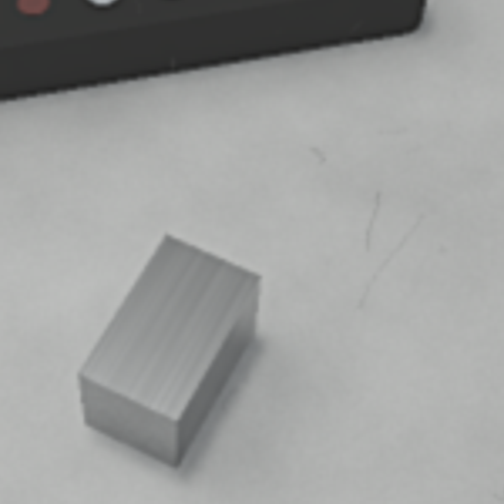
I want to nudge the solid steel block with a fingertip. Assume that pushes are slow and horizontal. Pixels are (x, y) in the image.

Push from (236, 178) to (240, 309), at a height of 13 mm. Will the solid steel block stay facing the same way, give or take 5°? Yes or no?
No
